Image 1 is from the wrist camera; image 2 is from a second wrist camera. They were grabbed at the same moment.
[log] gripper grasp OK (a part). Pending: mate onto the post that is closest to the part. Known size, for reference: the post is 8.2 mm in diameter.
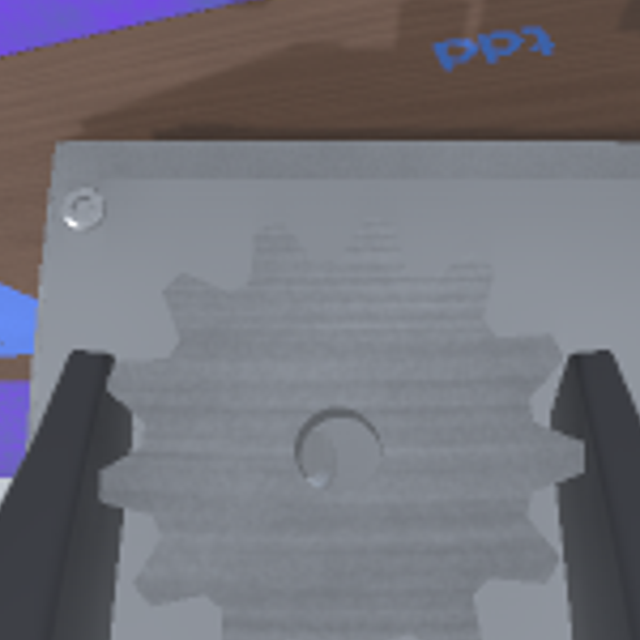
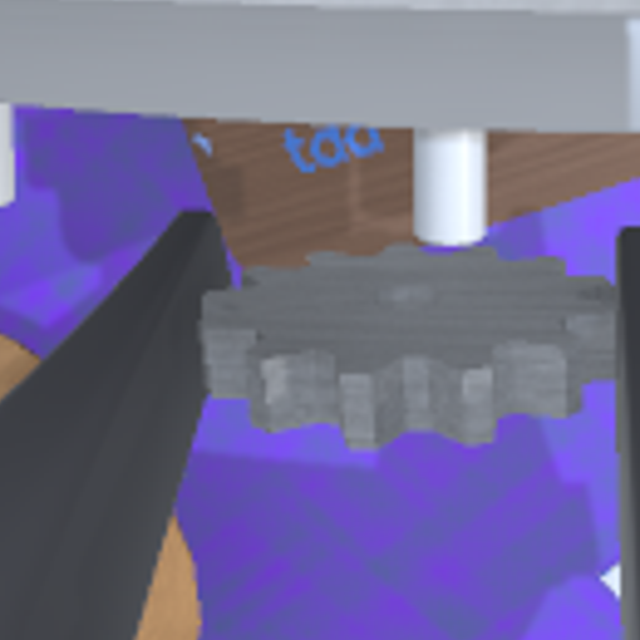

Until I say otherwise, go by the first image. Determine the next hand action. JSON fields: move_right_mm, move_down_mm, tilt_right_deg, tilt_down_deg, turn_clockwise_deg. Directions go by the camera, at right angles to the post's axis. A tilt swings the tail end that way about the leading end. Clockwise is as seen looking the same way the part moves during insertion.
{"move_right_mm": -4.8, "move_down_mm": -1.2, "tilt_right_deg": 2, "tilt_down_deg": 0, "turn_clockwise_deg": 0}
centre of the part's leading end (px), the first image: (340, 456)
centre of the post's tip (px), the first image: (298, 451)
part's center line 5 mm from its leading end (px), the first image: (339, 452)
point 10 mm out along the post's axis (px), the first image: (294, 442)
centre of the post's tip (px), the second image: (449, 239)
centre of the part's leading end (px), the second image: (407, 298)
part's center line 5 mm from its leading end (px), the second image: (409, 337)
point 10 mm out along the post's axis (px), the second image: (450, 319)
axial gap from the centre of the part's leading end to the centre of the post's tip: 7.1 mm
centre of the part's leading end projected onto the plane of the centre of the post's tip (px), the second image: (406, 240)
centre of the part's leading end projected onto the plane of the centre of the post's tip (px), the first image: (340, 462)
